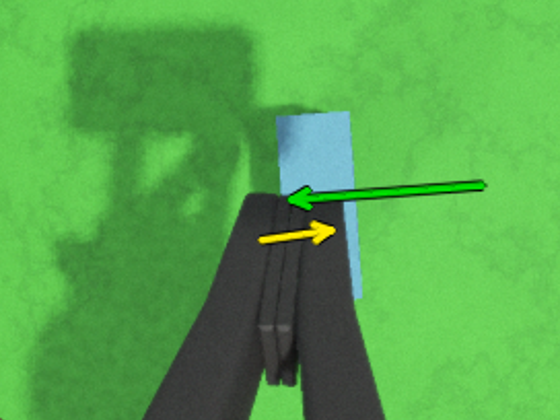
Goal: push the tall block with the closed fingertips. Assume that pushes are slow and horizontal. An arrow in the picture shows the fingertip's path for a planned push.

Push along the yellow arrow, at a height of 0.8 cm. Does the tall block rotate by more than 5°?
Yes.
